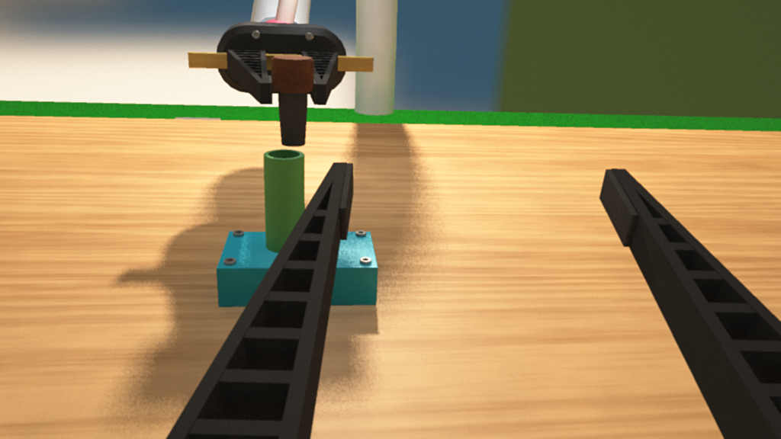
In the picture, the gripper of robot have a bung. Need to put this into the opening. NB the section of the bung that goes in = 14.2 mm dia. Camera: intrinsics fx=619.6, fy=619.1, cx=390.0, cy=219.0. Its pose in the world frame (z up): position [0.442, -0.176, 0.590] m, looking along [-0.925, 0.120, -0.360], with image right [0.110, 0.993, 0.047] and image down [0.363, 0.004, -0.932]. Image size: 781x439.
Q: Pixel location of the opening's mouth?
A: (284, 154)

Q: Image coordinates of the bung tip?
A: (293, 143)

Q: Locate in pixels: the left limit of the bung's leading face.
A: (281, 143)

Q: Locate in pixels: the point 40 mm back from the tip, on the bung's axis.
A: (292, 61)

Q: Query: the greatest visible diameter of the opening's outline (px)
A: 31 px

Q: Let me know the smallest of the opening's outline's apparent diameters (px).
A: 8 px

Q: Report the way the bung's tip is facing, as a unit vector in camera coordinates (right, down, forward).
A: [-0.05, 0.93, 0.35]

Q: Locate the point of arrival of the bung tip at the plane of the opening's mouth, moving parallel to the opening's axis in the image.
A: (293, 147)

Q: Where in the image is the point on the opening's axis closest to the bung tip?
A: (284, 150)

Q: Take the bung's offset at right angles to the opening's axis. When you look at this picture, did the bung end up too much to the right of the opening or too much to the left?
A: right

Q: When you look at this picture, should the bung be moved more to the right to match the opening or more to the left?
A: left

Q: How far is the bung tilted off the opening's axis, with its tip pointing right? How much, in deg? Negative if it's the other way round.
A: 0

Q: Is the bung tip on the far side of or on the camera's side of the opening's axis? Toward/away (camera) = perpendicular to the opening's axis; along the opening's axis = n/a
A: Far side

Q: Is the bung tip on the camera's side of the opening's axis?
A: No

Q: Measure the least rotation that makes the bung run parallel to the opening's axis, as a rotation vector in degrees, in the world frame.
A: [0, 0, 0]

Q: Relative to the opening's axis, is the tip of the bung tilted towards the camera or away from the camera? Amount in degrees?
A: 0 deg

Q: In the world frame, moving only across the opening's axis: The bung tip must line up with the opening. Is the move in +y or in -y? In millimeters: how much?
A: -y, 4 mm

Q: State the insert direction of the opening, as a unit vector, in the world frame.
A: [0.00, 0.00, -1.00]

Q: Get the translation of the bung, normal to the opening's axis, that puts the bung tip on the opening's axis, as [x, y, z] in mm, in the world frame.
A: [13.7, -3.9, 0.0]

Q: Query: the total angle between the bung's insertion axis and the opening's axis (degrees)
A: 0 deg
